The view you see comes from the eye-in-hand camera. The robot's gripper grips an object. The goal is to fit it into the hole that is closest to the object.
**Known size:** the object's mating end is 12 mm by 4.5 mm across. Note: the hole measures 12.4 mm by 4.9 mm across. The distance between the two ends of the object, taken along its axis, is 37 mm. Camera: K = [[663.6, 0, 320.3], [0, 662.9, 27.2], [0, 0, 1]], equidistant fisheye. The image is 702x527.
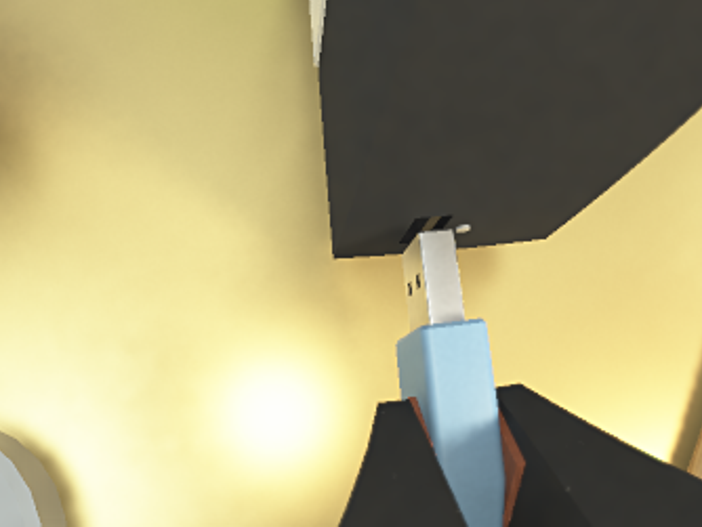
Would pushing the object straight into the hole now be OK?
Yes. It's lined up and straight, so guide it straight in.
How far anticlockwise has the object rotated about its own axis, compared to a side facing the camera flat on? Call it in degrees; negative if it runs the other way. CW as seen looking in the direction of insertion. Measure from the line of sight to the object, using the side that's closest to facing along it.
-13.8
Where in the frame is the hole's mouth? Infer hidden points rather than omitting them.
(424, 230)
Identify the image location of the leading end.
(425, 242)
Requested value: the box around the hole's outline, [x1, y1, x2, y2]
[398, 215, 453, 244]
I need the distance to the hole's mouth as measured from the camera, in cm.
8.9 cm
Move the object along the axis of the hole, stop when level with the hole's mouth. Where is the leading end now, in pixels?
(424, 230)
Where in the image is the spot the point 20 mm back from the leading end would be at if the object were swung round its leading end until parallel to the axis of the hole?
(444, 391)
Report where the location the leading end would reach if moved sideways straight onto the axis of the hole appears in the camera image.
(426, 242)
